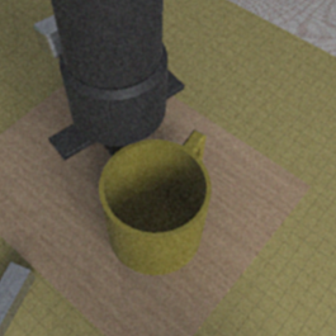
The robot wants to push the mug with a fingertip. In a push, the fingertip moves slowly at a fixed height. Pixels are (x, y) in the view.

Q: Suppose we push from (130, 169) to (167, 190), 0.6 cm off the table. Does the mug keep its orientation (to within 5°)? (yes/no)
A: no
